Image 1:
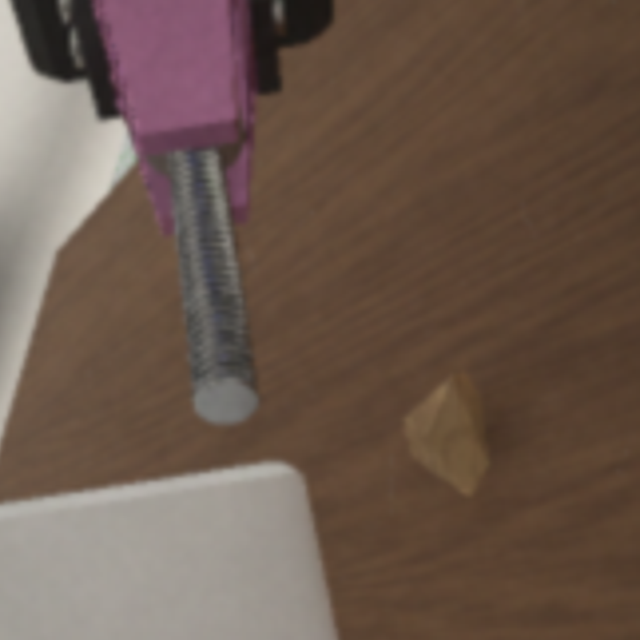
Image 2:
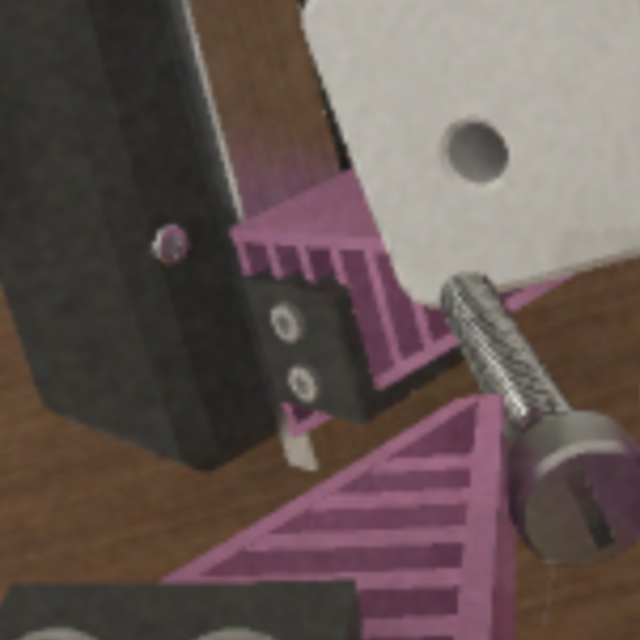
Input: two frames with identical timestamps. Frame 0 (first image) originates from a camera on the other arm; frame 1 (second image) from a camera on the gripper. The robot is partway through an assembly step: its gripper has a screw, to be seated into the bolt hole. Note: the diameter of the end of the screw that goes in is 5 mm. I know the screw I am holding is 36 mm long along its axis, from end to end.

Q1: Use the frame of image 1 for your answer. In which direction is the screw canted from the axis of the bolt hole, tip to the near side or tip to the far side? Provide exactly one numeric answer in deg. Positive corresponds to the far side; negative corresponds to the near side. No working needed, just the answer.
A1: -30
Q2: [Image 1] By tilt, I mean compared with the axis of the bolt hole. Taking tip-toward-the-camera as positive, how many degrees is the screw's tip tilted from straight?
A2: 30 degrees
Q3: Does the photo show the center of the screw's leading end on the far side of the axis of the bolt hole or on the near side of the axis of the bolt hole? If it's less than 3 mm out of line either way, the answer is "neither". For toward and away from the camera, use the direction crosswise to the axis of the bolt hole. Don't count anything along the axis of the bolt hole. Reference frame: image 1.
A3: neither
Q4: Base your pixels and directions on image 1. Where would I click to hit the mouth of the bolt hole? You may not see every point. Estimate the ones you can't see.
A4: (98, 513)
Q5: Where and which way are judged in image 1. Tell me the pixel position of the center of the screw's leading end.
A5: (227, 403)
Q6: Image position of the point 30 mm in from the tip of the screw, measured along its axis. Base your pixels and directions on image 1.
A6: (194, 151)
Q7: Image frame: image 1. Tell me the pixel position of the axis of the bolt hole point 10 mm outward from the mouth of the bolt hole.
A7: (73, 381)
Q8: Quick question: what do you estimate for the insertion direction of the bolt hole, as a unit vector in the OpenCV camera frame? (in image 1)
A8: [0.18, 0.95, -0.27]
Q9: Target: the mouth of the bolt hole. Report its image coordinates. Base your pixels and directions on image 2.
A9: (475, 155)
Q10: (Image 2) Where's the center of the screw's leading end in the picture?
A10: (466, 296)
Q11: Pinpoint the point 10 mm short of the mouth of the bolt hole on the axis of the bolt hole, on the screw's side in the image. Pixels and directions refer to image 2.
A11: (437, 187)
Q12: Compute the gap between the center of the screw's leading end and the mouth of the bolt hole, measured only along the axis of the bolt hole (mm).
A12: 6.1 mm
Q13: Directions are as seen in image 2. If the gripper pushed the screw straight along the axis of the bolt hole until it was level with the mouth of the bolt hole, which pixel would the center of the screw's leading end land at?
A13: (488, 272)
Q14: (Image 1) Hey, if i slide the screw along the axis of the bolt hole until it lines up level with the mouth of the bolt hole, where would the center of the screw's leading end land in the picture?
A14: (244, 484)
